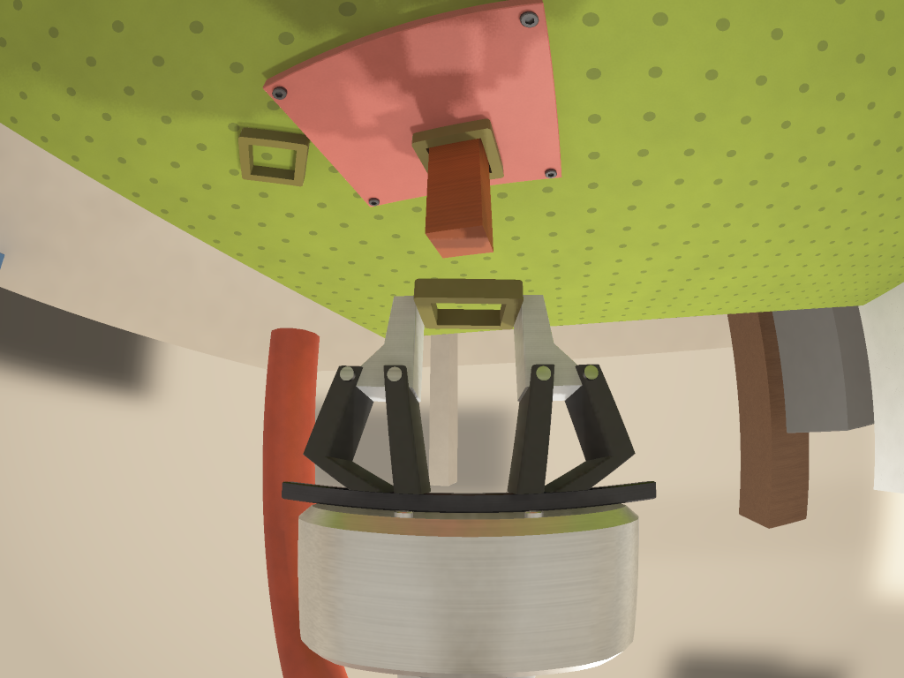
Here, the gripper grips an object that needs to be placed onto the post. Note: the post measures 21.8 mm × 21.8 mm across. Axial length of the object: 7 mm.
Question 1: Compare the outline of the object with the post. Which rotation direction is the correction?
Counterclockwise
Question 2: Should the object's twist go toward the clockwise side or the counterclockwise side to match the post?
counterclockwise
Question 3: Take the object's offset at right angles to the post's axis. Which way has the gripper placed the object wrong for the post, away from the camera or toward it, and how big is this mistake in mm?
Toward the camera, 4.9 mm.
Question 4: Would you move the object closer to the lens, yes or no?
No
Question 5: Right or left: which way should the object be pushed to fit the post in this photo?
It should be pushed to the left.
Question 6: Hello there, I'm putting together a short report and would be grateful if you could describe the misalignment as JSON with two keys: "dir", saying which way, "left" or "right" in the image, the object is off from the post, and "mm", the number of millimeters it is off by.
{"dir": "right", "mm": 2.8}
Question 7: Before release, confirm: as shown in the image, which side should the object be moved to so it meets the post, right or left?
Left
